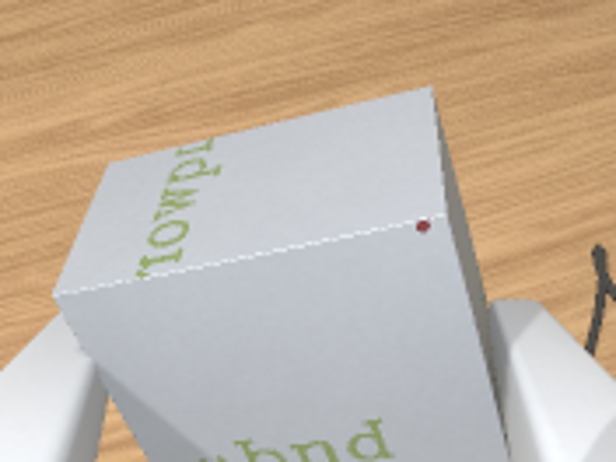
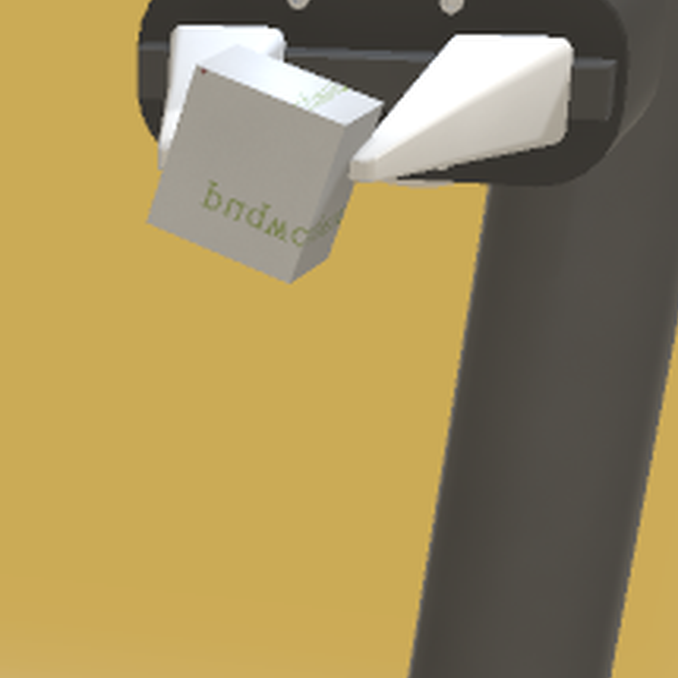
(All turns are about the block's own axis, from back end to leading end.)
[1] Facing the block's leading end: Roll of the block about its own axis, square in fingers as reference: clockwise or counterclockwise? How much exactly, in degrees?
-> clockwise, 17 degrees

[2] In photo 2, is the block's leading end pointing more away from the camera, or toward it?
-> toward

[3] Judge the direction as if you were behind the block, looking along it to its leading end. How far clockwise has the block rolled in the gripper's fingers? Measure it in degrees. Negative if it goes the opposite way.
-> -17
